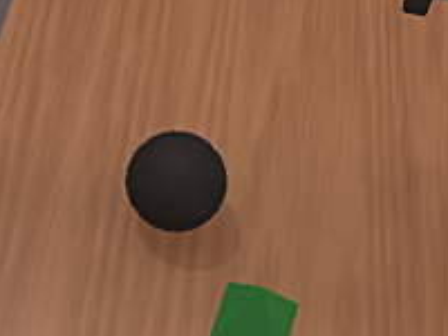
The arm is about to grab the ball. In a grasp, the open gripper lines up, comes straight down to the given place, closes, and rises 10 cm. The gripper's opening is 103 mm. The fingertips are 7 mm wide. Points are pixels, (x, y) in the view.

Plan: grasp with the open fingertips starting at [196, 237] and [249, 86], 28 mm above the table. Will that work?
No
